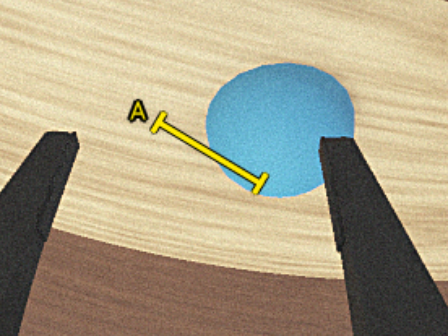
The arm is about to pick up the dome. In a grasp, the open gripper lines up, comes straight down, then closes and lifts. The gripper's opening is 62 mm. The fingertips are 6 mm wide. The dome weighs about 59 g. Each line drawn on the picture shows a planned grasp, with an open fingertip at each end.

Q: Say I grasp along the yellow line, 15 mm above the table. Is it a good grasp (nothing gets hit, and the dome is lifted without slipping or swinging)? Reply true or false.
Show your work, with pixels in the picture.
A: Open fingertips: (158, 122) and (260, 183)
Way in: a finger hits the dome at (264, 195).
Answer: false
